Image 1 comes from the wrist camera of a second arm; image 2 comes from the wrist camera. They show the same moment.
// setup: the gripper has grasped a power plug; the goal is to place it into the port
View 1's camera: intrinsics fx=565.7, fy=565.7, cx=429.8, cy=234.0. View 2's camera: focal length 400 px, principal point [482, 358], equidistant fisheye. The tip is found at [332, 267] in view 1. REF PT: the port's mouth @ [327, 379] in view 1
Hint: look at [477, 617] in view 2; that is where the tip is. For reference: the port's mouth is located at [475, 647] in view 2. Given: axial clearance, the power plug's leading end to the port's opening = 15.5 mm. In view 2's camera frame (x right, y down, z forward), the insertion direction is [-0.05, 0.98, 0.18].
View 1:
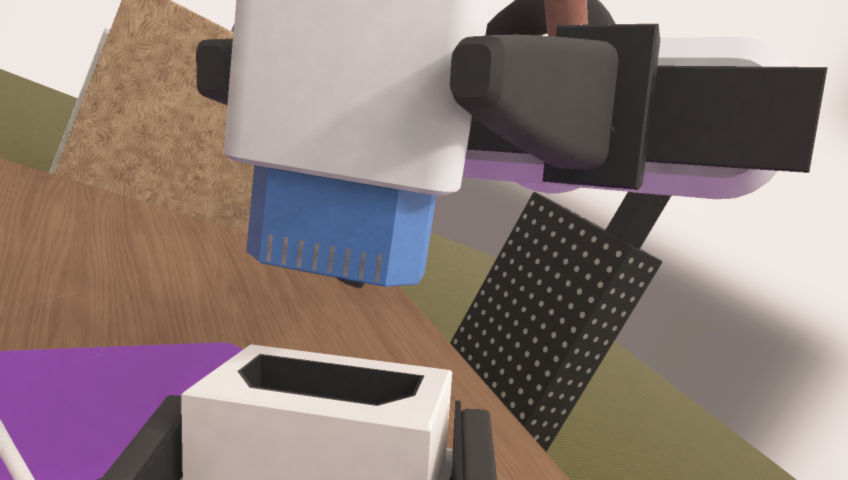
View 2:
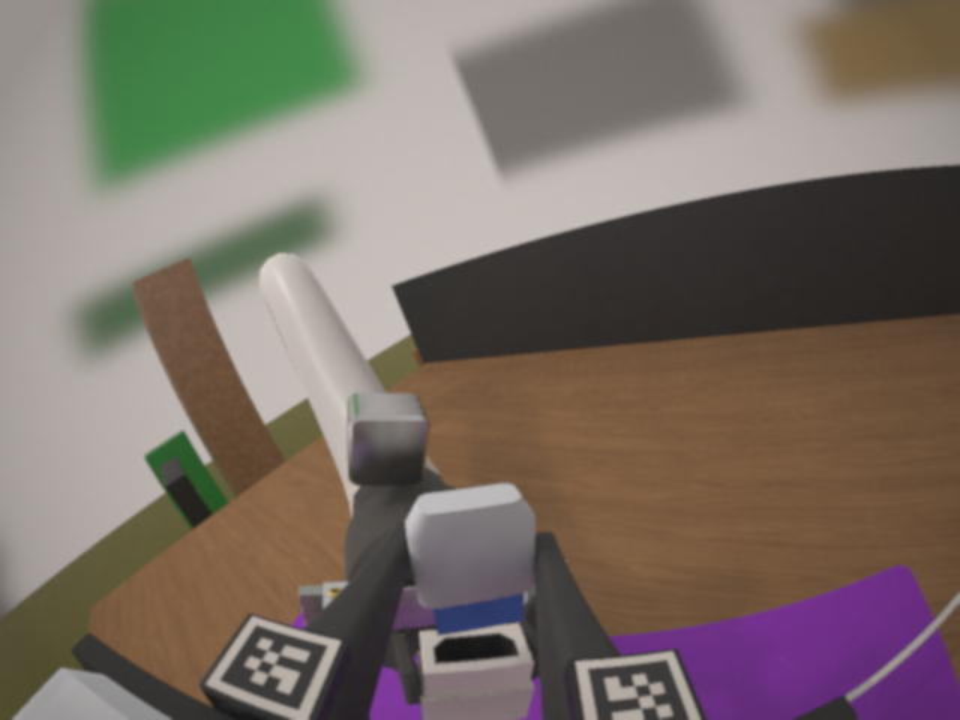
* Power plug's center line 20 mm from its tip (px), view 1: [351, 115]
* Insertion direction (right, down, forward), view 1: [-0.06, 0.98, 0.17]
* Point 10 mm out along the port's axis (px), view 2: [476, 627]
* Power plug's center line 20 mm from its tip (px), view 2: [473, 567]
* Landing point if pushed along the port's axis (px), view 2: [475, 649]
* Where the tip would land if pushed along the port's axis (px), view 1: [329, 376]
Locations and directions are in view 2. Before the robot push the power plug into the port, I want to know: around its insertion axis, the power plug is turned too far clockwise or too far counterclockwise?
Too far counterclockwise
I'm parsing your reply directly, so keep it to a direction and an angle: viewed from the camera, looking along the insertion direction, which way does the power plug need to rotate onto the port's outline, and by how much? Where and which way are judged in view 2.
clockwise 2°
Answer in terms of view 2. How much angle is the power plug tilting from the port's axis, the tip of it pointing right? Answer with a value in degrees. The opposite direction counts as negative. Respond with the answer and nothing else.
5
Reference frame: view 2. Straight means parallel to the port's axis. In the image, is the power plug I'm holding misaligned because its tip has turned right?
Yes
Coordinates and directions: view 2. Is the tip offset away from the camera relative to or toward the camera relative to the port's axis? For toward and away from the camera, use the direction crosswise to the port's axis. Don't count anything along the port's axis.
Toward
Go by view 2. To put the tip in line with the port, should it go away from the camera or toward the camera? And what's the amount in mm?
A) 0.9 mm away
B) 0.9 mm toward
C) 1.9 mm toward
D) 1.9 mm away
A
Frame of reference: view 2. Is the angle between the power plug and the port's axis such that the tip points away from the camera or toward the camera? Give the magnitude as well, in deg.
1° away
